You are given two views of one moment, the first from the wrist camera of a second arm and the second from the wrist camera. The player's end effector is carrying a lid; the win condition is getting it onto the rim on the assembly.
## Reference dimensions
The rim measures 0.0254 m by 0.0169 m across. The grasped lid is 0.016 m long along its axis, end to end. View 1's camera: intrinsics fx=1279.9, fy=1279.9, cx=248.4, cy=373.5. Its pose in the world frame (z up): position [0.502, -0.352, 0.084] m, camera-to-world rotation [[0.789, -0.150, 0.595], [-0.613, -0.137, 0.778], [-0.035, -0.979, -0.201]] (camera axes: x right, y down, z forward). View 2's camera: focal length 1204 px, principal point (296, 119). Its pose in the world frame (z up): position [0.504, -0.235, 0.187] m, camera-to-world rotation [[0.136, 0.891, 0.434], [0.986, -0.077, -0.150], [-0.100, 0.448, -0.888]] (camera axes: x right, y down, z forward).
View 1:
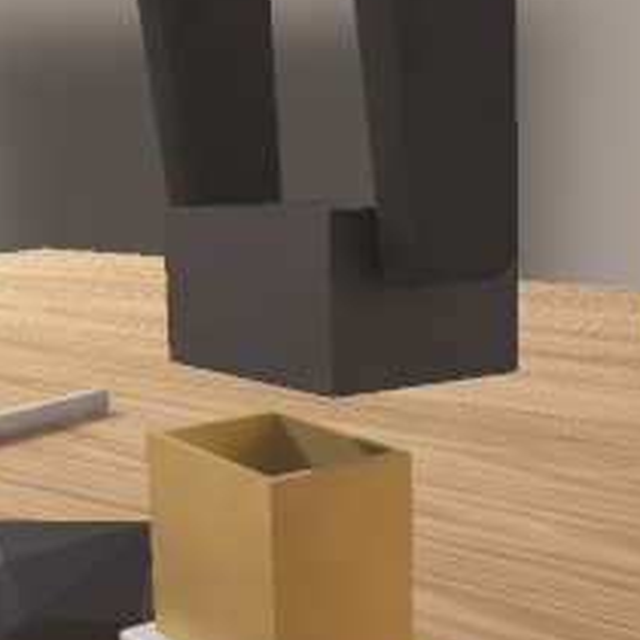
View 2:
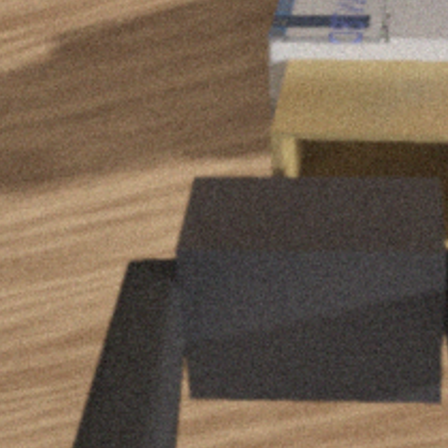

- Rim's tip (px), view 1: (272, 441)
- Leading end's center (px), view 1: (333, 367)
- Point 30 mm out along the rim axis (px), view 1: (262, 151)
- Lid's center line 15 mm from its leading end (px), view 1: (330, 218)
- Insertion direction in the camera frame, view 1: [0.04, 0.98, 0.20]
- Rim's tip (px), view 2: (368, 190)
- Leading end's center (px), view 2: (318, 248)
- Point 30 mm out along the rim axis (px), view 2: (355, 328)
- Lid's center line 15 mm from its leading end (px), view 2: (312, 321)
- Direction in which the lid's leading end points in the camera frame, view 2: [0.06, -0.47, 0.88]
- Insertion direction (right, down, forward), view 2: [0.10, -0.45, 0.89]
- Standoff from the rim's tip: 8.3 mm
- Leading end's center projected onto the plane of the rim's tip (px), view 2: (323, 214)
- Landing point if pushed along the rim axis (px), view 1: (335, 446)

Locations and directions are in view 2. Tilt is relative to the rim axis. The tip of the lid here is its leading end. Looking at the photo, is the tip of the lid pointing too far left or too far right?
It's pointing too far left.

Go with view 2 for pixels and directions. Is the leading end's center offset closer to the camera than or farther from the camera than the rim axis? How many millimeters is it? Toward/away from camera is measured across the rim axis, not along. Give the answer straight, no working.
Farther, 4.6 mm

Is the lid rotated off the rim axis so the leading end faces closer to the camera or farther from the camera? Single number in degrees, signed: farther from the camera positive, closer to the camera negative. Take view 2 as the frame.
-1.4
